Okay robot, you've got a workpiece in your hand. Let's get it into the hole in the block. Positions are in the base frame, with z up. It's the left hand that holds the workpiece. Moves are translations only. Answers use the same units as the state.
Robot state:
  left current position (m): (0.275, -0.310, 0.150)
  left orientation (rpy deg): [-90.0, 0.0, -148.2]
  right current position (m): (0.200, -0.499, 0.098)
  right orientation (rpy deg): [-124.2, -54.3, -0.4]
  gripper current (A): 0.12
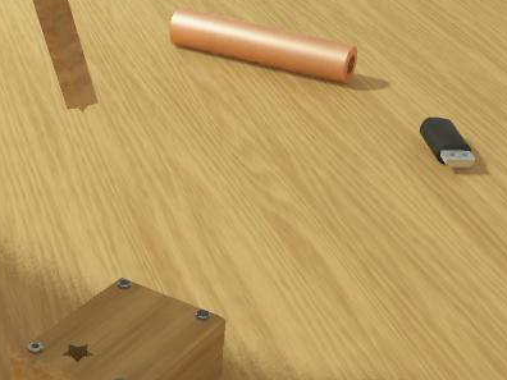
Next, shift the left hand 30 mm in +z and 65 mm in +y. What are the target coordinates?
(0.275, -0.245, 0.180)
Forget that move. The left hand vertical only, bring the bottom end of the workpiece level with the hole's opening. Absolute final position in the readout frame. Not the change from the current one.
(0.275, -0.310, 0.072)
